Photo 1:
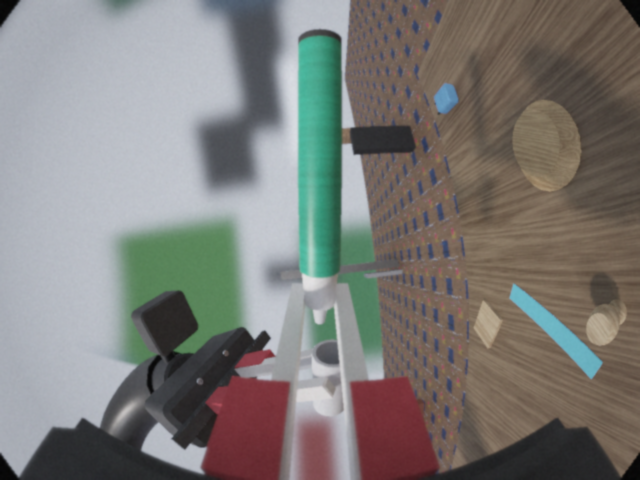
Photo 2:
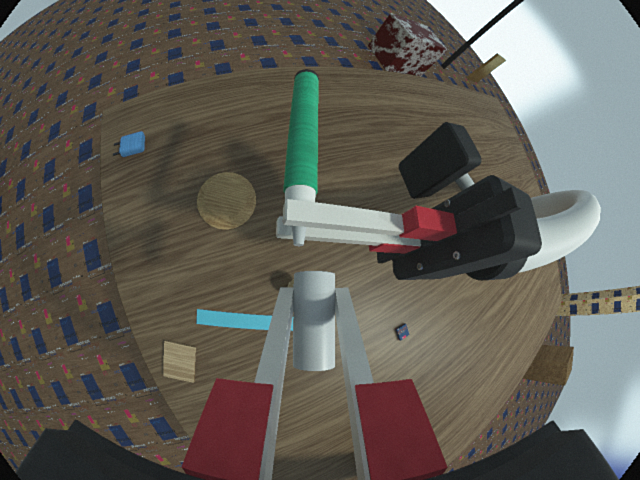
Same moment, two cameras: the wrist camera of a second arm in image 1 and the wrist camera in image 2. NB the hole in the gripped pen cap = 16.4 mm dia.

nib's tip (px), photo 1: (320, 321)
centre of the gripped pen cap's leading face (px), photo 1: (332, 352)
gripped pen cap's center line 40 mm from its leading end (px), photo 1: (330, 397)
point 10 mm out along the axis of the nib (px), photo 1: (320, 336)
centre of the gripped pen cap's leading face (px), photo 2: (314, 274)
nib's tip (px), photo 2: (298, 244)
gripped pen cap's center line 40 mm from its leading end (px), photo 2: (314, 354)
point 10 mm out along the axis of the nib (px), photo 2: (298, 265)
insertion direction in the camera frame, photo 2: [0.00, -0.96, 0.29]
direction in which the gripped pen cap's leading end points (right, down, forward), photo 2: [0.00, -0.96, 0.29]
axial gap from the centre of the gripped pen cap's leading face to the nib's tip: 12.5 mm
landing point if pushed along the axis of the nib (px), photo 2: (314, 249)
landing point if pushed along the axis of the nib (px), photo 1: (333, 333)
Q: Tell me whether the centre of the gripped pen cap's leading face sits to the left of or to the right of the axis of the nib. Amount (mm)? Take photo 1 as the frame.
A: right, 6.4 mm
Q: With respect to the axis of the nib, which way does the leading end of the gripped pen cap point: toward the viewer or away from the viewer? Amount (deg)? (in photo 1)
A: 0°
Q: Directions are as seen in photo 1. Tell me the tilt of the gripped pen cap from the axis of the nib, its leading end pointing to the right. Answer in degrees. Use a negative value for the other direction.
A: 0
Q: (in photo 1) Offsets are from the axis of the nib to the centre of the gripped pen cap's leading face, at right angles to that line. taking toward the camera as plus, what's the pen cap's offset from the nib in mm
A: +9.5 mm
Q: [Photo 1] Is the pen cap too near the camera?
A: Yes
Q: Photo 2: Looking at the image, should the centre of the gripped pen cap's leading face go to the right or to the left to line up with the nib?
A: left
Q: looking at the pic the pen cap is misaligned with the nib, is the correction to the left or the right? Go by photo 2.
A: to the left
